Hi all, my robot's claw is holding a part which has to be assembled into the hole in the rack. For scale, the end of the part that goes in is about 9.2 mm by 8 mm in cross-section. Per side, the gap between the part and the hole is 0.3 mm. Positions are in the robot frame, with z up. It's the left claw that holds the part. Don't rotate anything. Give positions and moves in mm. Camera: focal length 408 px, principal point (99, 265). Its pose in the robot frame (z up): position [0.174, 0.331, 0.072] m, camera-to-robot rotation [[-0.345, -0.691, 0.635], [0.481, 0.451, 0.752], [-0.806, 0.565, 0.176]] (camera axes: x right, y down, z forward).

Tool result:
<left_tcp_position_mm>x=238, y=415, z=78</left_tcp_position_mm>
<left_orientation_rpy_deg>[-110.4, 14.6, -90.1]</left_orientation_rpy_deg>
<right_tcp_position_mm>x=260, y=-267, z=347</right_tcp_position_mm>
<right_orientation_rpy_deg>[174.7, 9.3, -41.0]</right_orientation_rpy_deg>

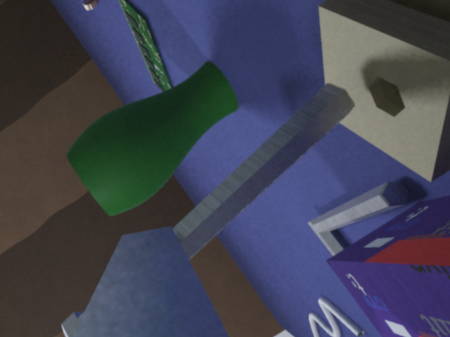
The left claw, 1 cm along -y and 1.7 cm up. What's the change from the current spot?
x=0, y=-10, z=17
